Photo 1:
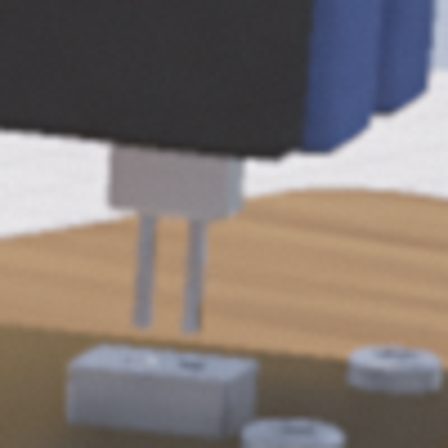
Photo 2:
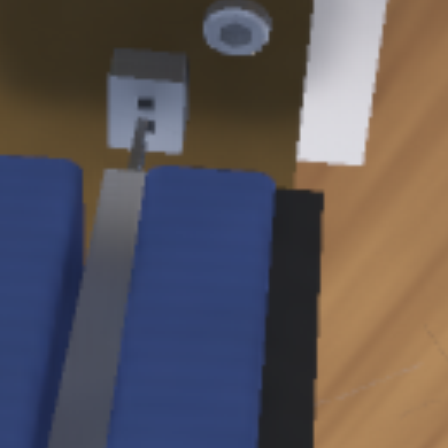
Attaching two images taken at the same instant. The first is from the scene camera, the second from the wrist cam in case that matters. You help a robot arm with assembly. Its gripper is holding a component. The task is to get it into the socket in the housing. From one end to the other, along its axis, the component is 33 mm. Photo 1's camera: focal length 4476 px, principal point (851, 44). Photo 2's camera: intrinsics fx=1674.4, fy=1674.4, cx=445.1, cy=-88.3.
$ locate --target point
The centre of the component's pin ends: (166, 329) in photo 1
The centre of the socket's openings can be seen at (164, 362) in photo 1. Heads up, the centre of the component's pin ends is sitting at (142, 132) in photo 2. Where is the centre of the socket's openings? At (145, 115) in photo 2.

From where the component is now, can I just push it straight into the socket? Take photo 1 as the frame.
Yes. It's lined up and straight, so slide it straight in.
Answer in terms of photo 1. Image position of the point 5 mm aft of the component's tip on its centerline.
(172, 230)
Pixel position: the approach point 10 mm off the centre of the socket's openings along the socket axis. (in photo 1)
(176, 164)
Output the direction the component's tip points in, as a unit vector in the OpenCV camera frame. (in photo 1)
[-0.08, 0.99, 0.11]
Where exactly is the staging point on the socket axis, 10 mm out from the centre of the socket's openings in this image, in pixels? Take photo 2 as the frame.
(125, 221)
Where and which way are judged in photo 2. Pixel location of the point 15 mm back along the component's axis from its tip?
(110, 298)
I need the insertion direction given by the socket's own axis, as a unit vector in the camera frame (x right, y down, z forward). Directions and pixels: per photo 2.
[0.01, -0.67, 0.75]
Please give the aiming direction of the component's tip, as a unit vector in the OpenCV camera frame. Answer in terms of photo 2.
[0.01, -0.66, 0.75]
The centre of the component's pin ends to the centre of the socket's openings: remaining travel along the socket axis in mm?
1.7 mm
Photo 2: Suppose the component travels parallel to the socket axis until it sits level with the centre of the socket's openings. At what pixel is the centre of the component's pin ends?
(145, 115)
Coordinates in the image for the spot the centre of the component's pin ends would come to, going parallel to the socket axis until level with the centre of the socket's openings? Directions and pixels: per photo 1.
(164, 362)
